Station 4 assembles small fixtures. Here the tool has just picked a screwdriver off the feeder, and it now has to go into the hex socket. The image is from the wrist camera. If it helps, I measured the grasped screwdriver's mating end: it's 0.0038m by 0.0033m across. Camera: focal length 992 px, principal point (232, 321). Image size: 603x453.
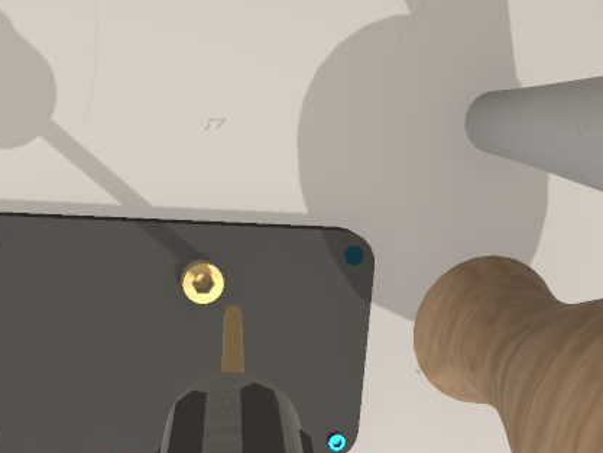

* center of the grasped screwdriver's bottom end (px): (232, 313)
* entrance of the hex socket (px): (203, 283)
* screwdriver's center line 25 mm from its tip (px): (232, 346)
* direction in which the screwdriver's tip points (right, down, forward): [0.00, -0.26, 0.97]
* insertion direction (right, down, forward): [-0.16, -0.23, 0.96]
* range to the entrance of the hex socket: 22.1 cm
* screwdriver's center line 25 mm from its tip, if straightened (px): (254, 343)
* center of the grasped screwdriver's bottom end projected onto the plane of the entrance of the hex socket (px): (223, 299)
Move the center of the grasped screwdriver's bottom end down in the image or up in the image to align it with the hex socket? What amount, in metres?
0.0037 m up
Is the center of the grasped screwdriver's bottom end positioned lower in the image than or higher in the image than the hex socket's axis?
lower
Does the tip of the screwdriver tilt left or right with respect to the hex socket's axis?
right
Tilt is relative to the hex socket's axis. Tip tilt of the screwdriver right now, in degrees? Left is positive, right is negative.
-9°
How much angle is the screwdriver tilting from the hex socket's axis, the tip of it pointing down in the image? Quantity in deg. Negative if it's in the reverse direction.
-1
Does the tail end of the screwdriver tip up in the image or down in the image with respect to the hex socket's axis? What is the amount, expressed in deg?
1° down
